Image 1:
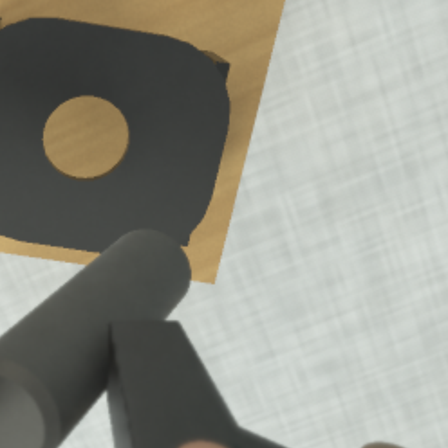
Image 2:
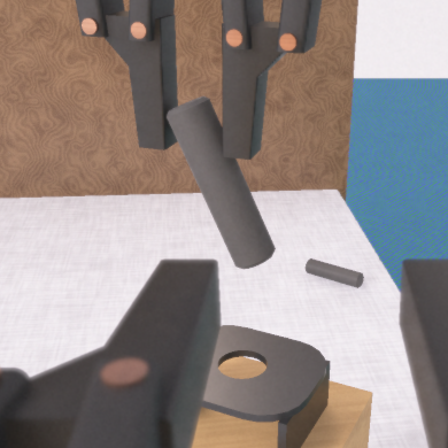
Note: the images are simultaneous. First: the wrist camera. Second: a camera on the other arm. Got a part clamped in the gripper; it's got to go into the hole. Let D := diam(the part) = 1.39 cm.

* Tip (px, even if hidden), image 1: (151, 268)
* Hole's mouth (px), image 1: (86, 139)
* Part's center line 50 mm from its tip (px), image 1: (10, 407)
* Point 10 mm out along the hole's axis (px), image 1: (88, 150)
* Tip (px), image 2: (256, 260)
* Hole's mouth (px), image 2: (242, 364)
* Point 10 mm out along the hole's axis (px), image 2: (242, 340)
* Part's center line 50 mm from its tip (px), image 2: (190, 113)
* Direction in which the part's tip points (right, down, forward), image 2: [0.38, 0.89, 0.26]
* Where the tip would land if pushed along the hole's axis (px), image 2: (255, 384)
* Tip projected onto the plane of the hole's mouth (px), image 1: (123, 188)
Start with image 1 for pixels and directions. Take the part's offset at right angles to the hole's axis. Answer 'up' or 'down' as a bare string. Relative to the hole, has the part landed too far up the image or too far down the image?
down
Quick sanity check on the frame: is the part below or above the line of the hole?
Below
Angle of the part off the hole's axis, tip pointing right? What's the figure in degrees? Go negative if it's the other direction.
25.2
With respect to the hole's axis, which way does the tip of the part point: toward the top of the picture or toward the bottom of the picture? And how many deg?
Down, 0.6 degrees
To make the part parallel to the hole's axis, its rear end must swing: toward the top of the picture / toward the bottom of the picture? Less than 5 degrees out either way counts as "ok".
ok
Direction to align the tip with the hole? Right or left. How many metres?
Left, 0.0080 m
